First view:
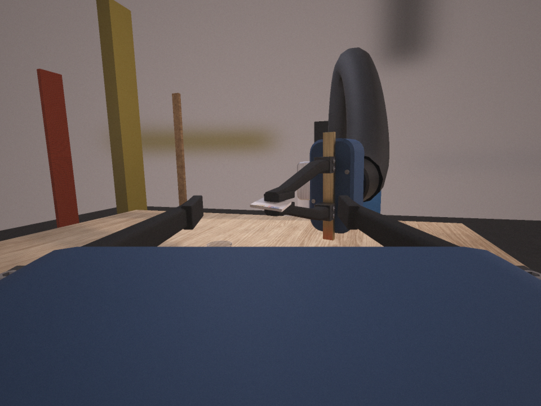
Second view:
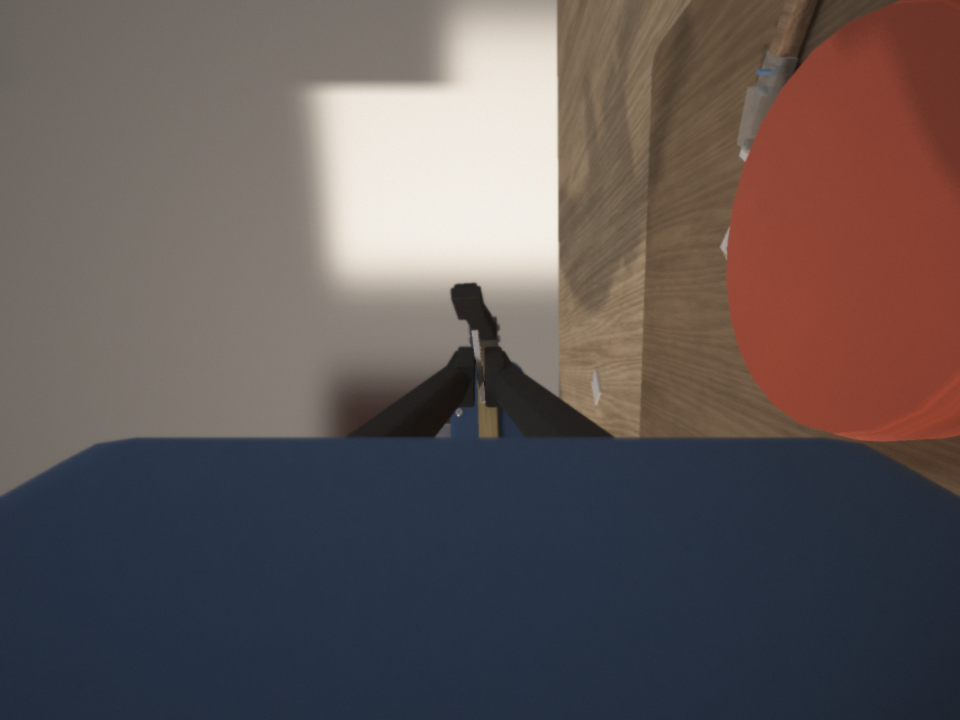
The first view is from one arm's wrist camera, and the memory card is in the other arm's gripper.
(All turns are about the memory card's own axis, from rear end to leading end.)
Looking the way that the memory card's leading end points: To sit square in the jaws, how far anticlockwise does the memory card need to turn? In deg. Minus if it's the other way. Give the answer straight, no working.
-7
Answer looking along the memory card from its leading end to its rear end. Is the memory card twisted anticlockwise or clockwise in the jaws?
Clockwise
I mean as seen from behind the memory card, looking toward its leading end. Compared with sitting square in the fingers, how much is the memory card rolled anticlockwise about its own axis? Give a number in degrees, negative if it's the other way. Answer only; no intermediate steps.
7
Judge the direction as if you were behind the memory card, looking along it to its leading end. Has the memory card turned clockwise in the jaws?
No
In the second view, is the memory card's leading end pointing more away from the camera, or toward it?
Away
